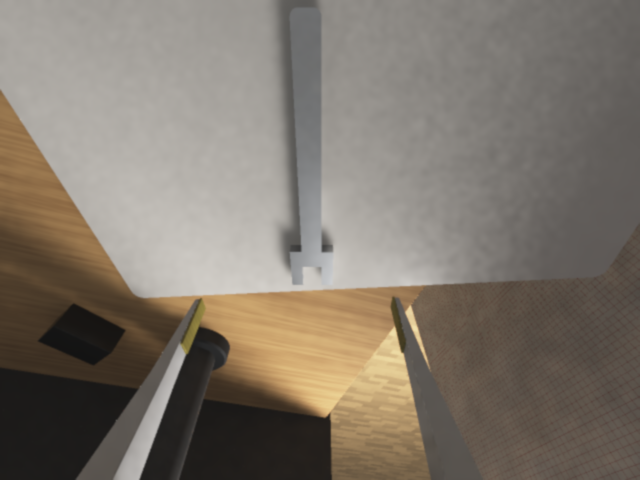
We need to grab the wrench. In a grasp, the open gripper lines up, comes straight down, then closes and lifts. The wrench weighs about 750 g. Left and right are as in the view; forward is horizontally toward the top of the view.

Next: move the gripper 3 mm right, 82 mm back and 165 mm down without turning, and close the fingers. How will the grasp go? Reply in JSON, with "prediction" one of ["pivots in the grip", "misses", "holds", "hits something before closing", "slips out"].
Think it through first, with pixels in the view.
Open fingertips: (270, 240) and (357, 239)
Their height above the table: 7 mm
Way in: clear.
The fingers overlap it by 6 mm from their tips.
Width at the pads: 22 mm
Once gripped, the pads press on it head-on.
Weight: about 750 g
Center of mass: (310, 193), 59 mm horizontally from the middle of where it's gripped
That's more twist than the pads can resist.
Answer: {"prediction": "pivots in the grip"}

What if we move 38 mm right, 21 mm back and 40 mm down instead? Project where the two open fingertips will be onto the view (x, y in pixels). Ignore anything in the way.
(286, 279) and (432, 278)

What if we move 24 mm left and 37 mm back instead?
(179, 343) and (342, 342)
